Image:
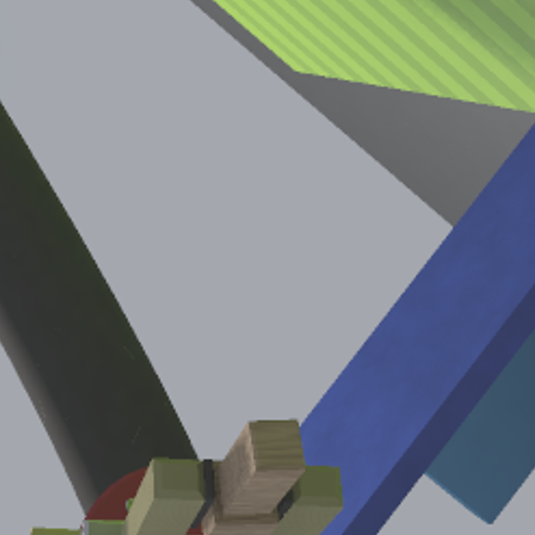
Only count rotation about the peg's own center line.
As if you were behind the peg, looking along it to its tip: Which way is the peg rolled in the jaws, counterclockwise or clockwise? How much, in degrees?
clockwise, 5 degrees
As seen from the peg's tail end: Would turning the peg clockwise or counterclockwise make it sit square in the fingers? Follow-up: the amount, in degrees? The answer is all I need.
counterclockwise, 5 degrees
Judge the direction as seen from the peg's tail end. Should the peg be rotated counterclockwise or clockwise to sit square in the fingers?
counterclockwise
